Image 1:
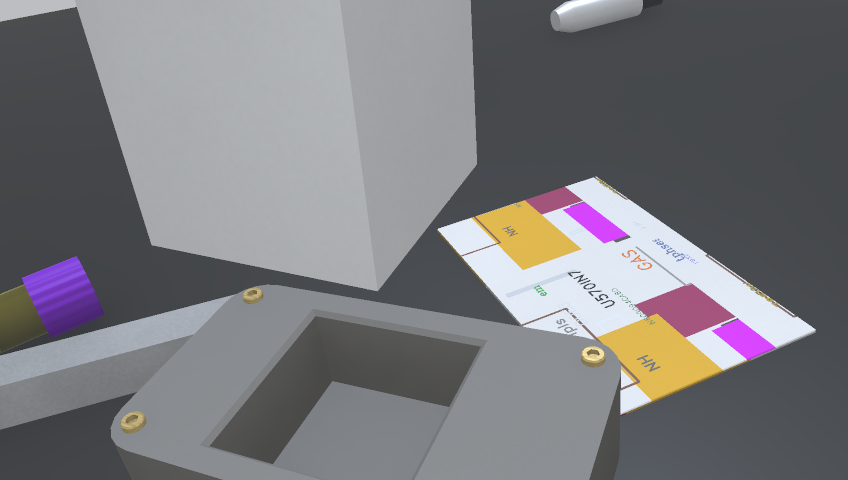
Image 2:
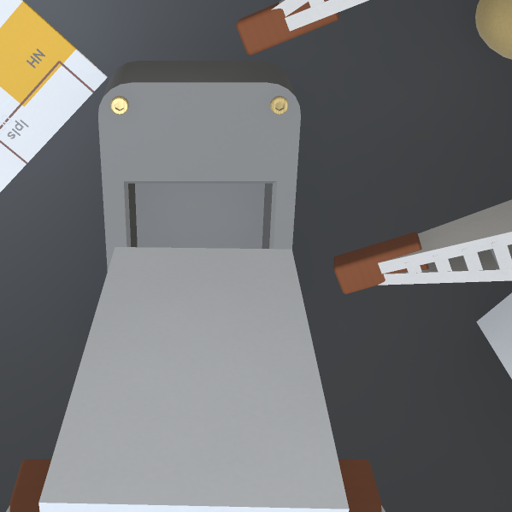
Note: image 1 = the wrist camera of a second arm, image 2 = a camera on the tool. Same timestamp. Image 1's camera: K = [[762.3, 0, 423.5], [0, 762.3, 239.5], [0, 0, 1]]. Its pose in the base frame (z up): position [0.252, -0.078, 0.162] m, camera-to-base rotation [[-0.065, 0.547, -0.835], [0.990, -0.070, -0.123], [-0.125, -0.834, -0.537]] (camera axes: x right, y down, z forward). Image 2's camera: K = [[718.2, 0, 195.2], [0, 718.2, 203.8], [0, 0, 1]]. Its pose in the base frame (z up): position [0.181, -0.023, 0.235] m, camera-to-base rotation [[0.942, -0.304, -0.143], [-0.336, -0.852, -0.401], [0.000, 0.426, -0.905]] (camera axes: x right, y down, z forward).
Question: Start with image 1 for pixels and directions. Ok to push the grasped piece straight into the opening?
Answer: No. Tilt the grasped piece's back end 3° left, pivoting on its leading end. Move the grasped piece 2.9 mm left and 2.5 mm to the far side. Then push it straight in.
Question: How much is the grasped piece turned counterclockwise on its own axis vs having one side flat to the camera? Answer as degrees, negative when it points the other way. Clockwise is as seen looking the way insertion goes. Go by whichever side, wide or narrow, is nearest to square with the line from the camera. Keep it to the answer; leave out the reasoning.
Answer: -34
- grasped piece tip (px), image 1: [324, 202]
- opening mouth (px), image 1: [350, 390]
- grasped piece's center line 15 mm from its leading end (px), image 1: [309, 110]
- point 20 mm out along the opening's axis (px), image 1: [329, 304]
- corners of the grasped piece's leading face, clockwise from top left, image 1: [151, 245], [286, 139], [477, 164], [377, 291]
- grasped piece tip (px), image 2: [202, 324]
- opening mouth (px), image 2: [200, 248]
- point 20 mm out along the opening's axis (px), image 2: [200, 288]
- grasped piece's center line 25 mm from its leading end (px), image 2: [200, 397]
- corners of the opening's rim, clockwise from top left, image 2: [127, 184], [272, 184], [266, 307], [133, 307]
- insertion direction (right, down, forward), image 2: [0.00, -0.43, 0.90]
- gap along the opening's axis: 40.6 mm
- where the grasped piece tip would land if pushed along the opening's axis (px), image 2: [201, 235]
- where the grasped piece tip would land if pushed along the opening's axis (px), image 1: [368, 395]
